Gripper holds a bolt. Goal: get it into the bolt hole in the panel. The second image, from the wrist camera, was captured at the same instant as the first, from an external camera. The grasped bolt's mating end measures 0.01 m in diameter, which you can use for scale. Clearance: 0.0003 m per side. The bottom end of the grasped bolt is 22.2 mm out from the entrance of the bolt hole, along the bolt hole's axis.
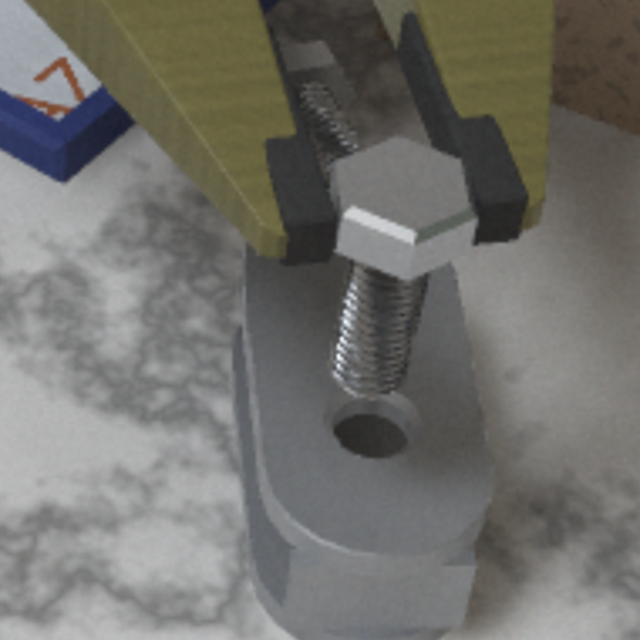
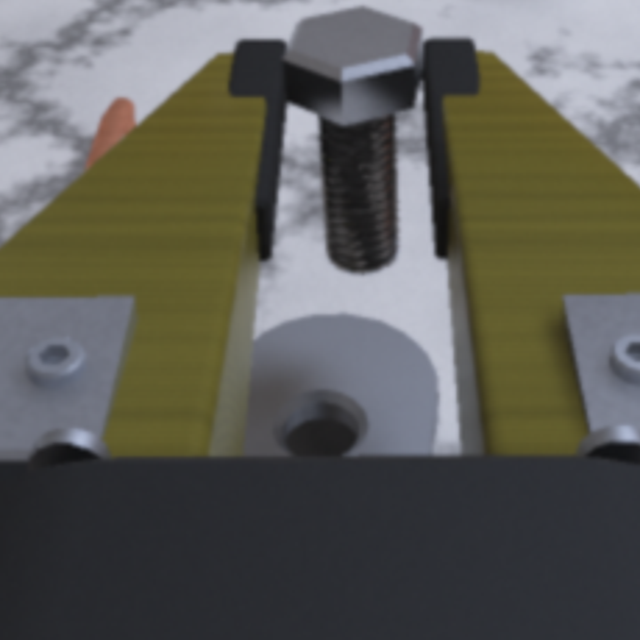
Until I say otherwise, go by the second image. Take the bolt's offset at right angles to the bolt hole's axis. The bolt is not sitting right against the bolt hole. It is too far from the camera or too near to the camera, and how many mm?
Too far from the camera, by 9.9 mm.
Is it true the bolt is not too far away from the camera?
No
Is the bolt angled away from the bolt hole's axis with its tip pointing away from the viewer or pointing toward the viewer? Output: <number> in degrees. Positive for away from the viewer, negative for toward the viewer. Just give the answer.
-1
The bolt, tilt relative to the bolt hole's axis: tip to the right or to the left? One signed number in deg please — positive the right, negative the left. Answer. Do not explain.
1
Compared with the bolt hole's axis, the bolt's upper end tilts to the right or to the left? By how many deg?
left, 1 deg
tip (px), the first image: [366, 370]
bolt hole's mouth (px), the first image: [372, 421]
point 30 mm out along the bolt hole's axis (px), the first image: [399, 264]
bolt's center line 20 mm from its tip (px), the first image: [390, 260]
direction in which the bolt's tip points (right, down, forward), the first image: [-0.04, 0.67, 0.74]
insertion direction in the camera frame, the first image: [-0.01, 0.68, 0.73]
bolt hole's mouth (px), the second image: [320, 424]
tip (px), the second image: [362, 253]
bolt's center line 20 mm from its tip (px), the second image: [357, 127]
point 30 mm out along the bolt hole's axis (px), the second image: [313, 257]
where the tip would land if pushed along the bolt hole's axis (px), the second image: [364, 371]
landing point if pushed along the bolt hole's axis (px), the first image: [348, 484]
